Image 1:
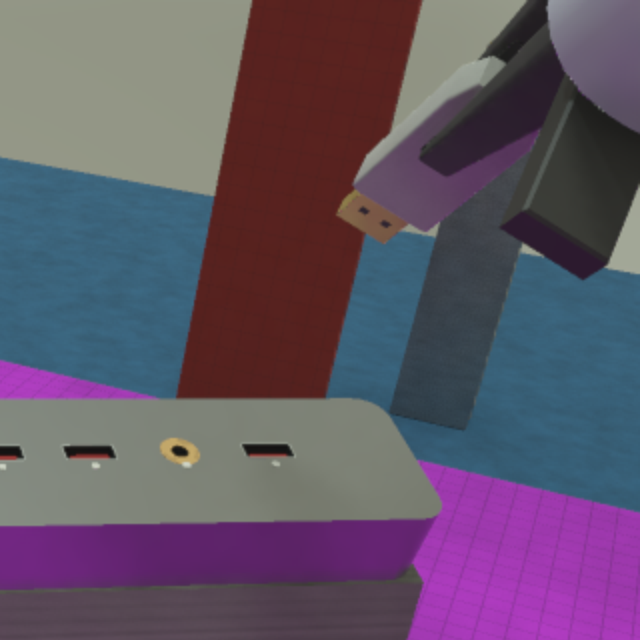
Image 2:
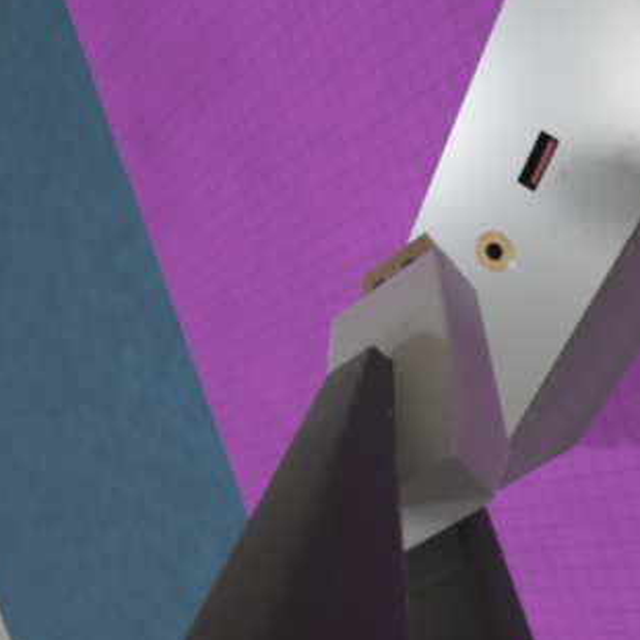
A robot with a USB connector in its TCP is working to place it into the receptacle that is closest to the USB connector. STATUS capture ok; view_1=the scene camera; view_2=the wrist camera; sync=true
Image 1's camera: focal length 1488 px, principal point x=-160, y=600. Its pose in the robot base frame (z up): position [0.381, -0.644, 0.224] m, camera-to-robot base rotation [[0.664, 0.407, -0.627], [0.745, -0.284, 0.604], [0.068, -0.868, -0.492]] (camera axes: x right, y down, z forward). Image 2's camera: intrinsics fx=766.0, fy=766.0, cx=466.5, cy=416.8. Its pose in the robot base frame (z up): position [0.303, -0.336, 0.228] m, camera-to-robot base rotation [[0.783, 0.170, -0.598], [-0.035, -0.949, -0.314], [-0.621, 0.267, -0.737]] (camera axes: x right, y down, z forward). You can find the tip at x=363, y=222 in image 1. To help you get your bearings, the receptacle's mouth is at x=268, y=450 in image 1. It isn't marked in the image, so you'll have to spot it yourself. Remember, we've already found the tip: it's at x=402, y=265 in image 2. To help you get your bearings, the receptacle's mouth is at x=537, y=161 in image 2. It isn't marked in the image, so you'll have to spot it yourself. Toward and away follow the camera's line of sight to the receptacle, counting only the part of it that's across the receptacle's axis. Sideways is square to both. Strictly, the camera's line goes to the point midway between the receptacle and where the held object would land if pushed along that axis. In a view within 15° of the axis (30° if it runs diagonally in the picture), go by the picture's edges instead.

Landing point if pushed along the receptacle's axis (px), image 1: x=264, y=460
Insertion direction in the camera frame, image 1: [-0.11, 0.69, 0.71]
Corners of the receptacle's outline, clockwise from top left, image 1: x=241, y=444, x=288, y=444, x=295, y=457, x=247, y=457
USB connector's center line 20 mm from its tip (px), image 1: x=418, y=174
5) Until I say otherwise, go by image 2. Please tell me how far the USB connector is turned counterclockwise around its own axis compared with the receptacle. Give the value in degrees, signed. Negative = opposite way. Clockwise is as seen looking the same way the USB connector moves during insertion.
-31
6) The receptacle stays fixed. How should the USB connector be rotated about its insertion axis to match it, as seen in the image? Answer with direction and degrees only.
counterclockwise 31 degrees
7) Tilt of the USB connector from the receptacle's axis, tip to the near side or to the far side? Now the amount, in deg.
Far side, 20°
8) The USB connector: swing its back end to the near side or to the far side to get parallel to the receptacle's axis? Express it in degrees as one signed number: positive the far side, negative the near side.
20
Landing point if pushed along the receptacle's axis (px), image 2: x=546, y=179
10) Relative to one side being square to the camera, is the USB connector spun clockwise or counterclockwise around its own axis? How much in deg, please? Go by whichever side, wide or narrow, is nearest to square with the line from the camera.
Counterclockwise, 36°
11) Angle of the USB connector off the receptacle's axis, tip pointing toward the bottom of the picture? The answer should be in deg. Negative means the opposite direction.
-23
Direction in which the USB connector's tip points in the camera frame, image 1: [-0.22, 0.23, 0.95]
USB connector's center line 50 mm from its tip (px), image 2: x=416, y=510
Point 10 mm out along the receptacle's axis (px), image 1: x=281, y=418
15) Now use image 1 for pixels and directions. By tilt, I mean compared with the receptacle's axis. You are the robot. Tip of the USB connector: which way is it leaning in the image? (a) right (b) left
b
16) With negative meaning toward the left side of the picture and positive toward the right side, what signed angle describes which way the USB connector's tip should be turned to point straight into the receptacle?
+18°
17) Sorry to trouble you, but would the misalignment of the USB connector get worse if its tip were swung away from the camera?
Yes
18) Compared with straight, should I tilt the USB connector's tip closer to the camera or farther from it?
Closer to the camera.
